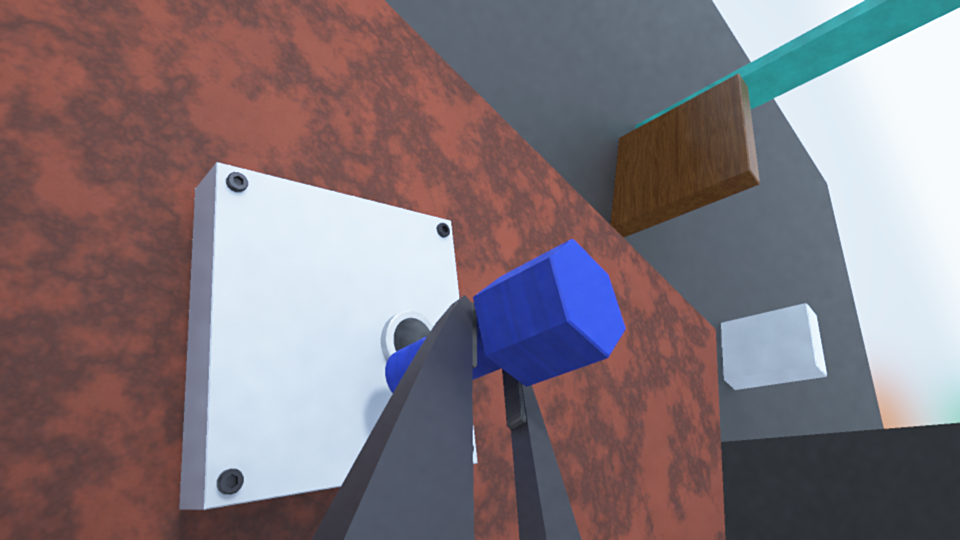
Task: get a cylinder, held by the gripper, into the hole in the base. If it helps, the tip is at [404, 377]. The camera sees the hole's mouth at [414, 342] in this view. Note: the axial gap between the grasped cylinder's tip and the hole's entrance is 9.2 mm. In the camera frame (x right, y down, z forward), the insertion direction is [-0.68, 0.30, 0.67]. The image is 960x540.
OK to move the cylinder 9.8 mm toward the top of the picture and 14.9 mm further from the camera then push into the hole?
No. Swing the cylinder's back end 6 degrees toward the bottom of the picture and 6 degrees nearer to the camera, pivoting on its tip. Then make that move, and guide it straight in.

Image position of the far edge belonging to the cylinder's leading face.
[420, 372]

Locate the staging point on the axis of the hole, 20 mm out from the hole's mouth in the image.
[452, 328]

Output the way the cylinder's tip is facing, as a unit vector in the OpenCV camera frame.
[-0.72, 0.40, 0.57]

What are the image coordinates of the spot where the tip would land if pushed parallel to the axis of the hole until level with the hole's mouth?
[387, 382]

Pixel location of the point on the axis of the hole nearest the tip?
[431, 336]
